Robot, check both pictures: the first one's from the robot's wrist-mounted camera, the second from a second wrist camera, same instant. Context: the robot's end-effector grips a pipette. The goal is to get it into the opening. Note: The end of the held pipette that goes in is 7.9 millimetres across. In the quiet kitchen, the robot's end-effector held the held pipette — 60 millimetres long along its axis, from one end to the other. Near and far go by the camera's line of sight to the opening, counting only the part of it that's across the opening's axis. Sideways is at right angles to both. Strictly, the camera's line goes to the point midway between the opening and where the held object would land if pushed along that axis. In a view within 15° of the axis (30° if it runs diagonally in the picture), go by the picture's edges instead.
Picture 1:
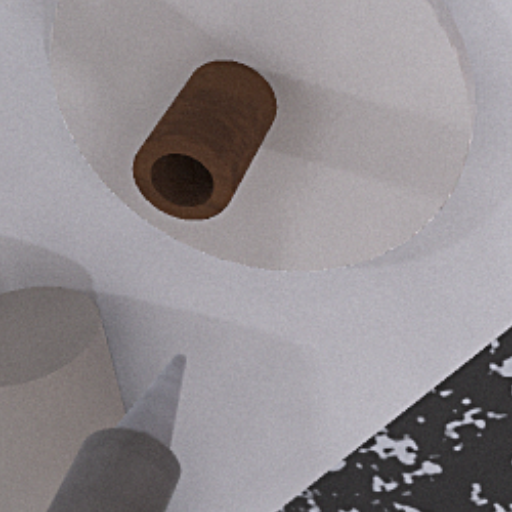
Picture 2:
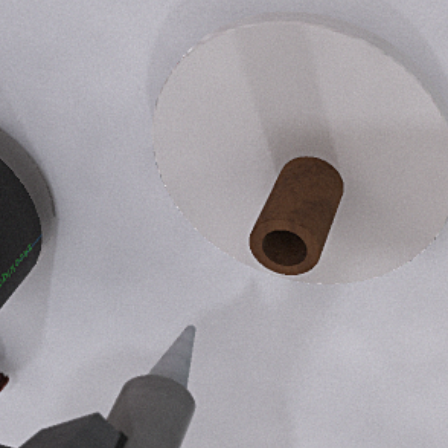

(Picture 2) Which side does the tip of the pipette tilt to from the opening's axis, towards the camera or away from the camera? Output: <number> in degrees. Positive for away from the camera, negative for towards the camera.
2
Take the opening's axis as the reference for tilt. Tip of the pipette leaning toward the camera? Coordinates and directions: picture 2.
No
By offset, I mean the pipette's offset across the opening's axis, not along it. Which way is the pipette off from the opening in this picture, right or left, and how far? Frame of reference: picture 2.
Left, 10 mm
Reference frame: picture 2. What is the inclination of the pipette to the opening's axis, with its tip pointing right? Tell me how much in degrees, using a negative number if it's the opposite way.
-2
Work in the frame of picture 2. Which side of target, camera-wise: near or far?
Near.
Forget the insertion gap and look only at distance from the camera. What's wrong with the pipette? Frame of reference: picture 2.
Too close to the camera.
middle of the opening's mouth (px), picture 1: (182, 180)
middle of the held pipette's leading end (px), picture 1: (180, 357)
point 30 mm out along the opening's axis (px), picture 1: (107, 301)
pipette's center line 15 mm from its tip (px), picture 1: (137, 448)
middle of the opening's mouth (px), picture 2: (284, 248)
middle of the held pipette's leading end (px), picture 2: (191, 327)
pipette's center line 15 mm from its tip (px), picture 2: (162, 391)
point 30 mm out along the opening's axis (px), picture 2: (244, 343)
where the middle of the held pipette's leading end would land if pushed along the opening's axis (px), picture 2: (255, 200)
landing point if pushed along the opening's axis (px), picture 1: (265, 188)
